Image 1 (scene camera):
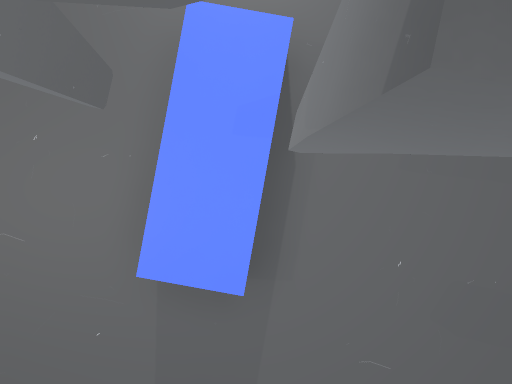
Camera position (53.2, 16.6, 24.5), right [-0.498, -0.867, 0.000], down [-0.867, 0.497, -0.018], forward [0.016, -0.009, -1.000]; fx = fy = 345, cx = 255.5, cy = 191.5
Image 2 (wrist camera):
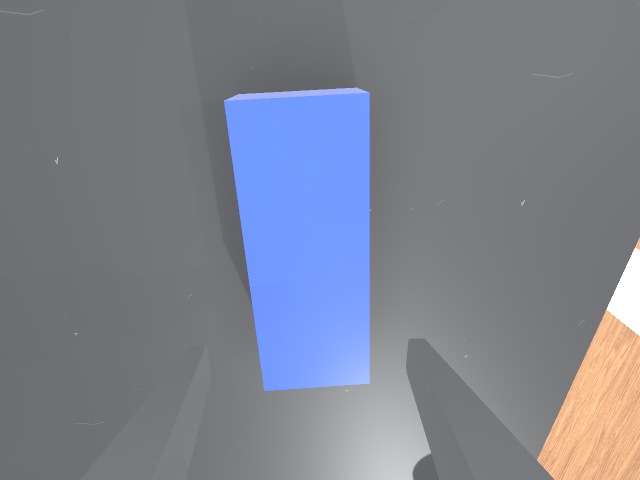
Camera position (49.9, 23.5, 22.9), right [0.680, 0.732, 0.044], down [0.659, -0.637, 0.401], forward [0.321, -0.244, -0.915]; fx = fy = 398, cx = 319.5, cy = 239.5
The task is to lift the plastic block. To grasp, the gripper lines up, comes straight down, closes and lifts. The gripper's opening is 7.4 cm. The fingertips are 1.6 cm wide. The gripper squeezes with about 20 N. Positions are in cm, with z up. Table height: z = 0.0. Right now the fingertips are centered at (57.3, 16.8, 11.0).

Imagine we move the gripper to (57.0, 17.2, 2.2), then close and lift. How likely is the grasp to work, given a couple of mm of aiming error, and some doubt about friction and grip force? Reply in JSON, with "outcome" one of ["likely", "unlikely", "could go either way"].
{"outcome": "likely"}

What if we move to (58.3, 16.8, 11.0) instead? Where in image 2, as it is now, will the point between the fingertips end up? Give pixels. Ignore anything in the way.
(326, 371)

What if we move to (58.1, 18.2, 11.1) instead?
(351, 349)

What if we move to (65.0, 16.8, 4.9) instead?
(399, 361)

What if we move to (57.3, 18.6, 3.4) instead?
(331, 243)

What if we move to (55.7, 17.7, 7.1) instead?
(298, 267)

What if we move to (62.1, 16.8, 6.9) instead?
(373, 357)

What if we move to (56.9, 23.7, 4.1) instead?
(403, 177)
